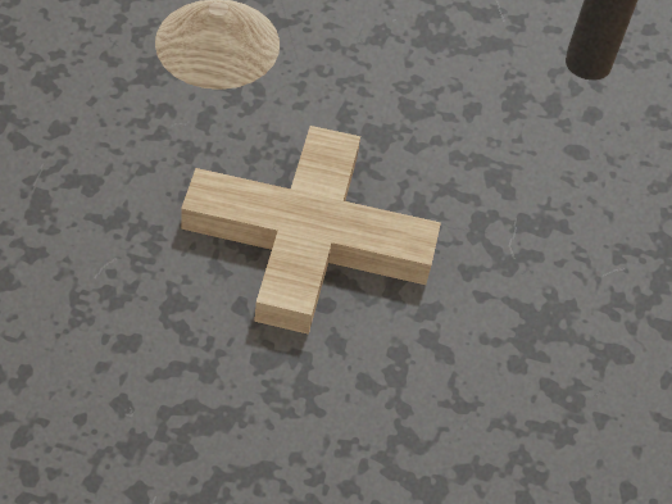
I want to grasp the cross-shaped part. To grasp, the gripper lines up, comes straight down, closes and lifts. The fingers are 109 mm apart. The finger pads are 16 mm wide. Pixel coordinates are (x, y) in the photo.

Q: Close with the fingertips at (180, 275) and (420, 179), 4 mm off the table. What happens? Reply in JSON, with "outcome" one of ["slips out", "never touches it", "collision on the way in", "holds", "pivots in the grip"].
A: {"outcome": "holds"}
